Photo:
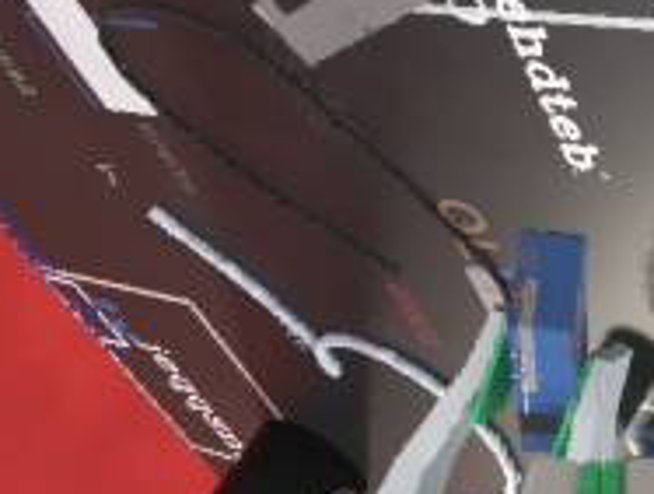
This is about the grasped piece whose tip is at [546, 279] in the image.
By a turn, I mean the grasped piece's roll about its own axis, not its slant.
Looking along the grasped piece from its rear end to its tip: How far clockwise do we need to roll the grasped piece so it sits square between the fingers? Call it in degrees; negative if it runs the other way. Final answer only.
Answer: -22
